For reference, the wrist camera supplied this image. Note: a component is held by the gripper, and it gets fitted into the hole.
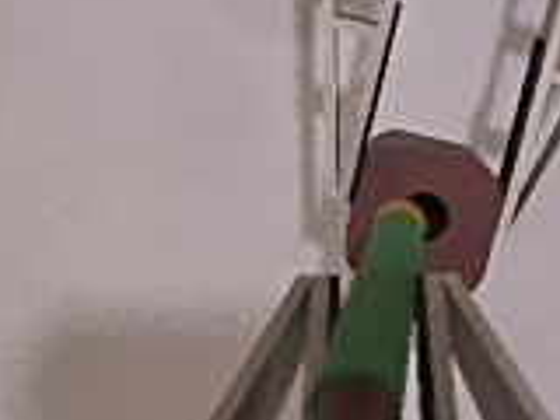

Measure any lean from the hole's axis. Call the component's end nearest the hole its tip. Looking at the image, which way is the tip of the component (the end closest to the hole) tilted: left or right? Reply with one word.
right
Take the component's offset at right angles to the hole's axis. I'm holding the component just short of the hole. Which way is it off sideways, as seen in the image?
Left.
